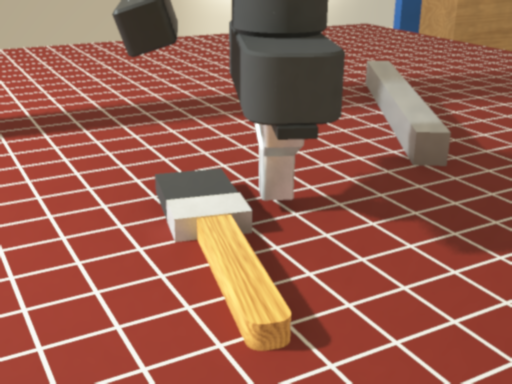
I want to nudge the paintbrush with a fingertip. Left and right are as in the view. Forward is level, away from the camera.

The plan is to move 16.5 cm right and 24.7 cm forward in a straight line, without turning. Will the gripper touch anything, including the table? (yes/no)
yes
